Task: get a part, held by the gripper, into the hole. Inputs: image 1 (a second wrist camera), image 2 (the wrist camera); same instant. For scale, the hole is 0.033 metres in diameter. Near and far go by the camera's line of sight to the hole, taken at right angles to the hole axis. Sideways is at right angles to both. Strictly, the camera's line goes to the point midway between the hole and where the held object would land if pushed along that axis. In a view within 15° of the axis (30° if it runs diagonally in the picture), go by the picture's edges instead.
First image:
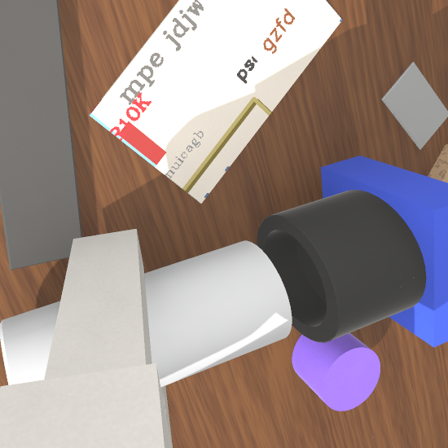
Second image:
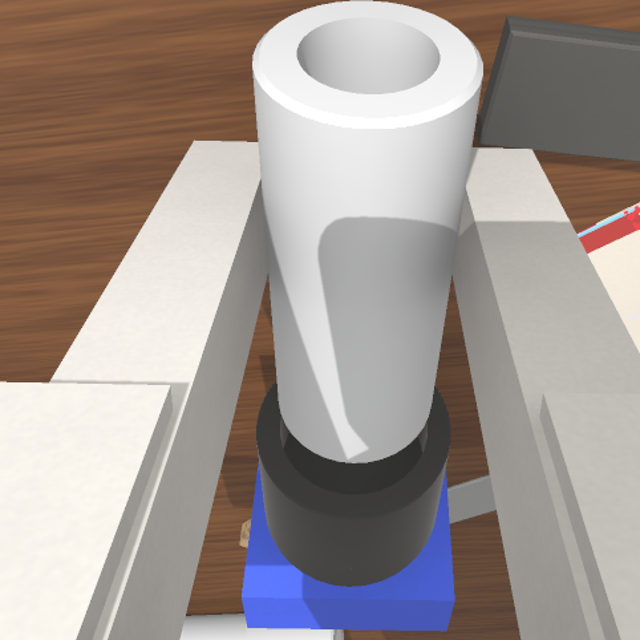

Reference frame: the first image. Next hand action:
It's lined up and straight, so push it straight in.
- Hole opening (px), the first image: [292, 277]
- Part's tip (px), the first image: [260, 288]
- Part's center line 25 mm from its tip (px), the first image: [193, 312]
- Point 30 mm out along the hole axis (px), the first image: [214, 305]
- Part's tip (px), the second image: [355, 391]
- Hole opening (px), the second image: [354, 423]
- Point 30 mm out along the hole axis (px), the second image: [357, 341]
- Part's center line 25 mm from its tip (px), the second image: [358, 317]
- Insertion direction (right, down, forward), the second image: [-0.04, 0.75, 0.66]
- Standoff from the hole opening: 13 mm
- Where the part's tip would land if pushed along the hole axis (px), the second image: [354, 423]
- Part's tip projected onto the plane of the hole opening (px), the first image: [292, 277]
